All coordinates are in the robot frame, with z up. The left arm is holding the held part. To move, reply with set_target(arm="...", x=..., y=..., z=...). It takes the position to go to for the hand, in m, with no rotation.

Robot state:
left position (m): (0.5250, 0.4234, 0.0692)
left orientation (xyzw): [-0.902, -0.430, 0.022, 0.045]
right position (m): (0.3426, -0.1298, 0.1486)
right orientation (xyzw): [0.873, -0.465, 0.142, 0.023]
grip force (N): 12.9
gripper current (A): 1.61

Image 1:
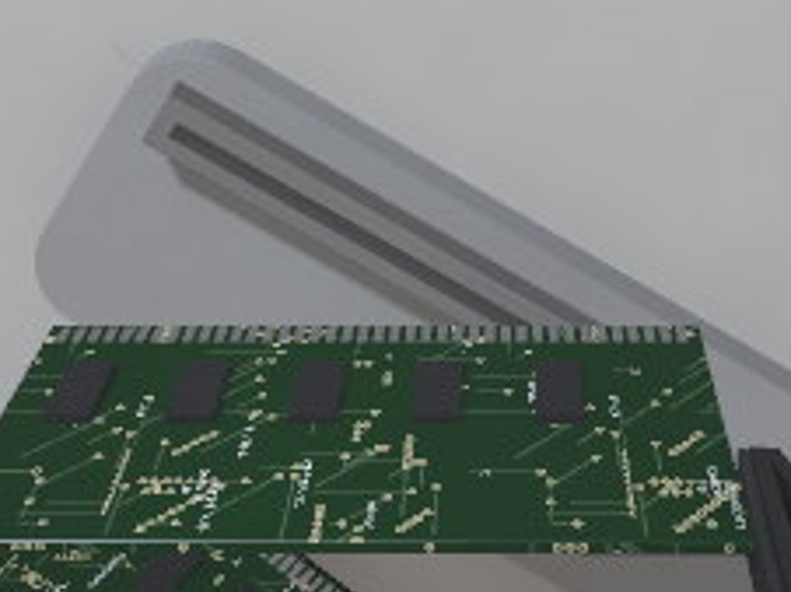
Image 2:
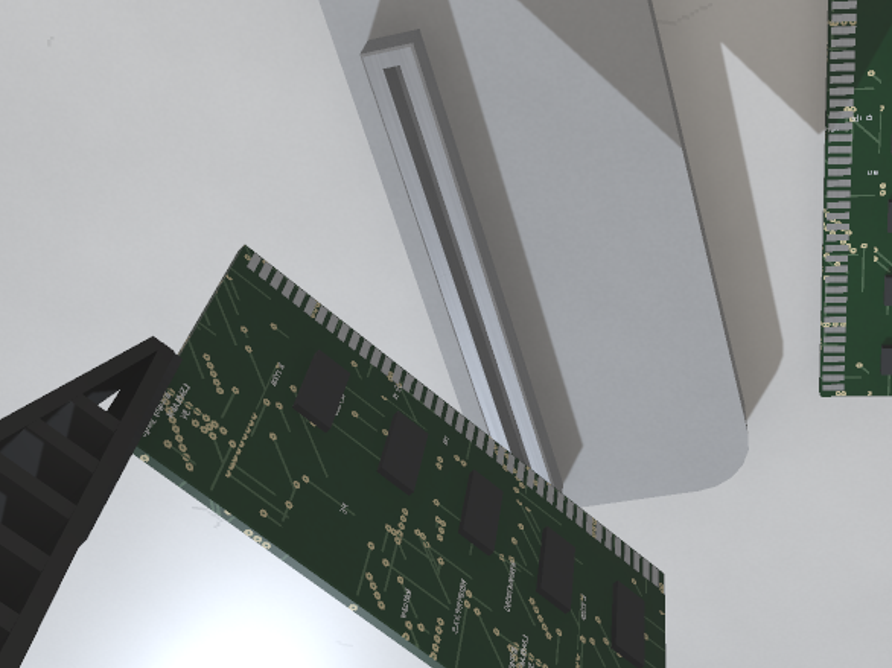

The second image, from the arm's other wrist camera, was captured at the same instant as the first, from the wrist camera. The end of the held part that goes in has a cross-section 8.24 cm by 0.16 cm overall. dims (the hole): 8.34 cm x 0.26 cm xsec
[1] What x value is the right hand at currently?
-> 0.3426 m
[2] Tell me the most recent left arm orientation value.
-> [-0.902, -0.430, 0.022, 0.045]
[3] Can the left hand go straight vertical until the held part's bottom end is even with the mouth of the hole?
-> set_target(arm="left", x=0.5250, y=0.4234, z=0.0480)
